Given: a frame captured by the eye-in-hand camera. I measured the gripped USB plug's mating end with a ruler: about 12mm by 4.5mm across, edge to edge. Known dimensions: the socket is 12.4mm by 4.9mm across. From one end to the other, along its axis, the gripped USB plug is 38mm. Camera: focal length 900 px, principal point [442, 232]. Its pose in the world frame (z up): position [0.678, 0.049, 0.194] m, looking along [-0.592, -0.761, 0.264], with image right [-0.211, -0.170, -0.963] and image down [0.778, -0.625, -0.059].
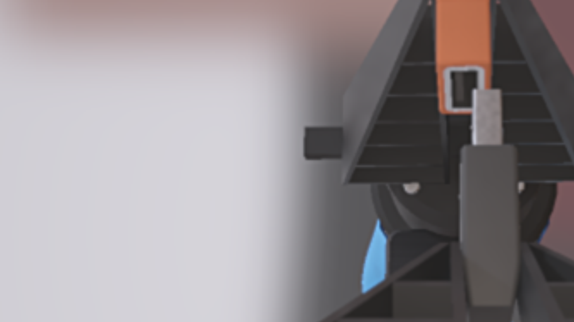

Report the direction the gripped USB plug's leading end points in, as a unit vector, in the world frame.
[-0.95, 0.26, 0.16]

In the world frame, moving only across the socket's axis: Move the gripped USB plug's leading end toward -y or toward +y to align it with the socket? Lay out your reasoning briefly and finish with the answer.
Move to the right ≈ -3.7 mm, along [-0.20, -0.13, -0.97]
Move further from the camera ≈ 5.9 mm, along [-0.23, -0.96, 0.18]
y: -3.7 × -0.13 + 5.9 × -0.96 = -5.2 mm
Final answer: -y

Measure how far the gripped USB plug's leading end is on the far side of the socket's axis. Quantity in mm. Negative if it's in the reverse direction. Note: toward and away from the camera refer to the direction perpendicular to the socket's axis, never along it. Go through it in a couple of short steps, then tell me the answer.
Leading end at [485, 107], socket at [464, 89]
Gap along the axis ≈ 7.5 mm
Pushed straight in, it lands at [485, 70]
Its miss has a component of 18.7 px nearer to the camera
Scale that way ≈ 3.18 px/mm
Offset = 18.7 / 3.18 = 5.9 mm
Final answer: -5.9

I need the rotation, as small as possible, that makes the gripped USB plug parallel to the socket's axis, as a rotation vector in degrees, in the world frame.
[0, 0, 0]

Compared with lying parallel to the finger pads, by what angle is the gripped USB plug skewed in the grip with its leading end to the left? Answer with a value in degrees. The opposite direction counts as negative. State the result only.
0

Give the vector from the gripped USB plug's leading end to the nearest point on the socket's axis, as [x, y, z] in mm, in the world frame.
[-0.6, -5.1, 4.6]
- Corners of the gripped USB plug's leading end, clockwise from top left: [473, 88], [501, 88], [497, 126], [471, 126]
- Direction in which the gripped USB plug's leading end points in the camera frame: [0.00, -0.91, 0.41]
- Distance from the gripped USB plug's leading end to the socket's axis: 6.9 mm
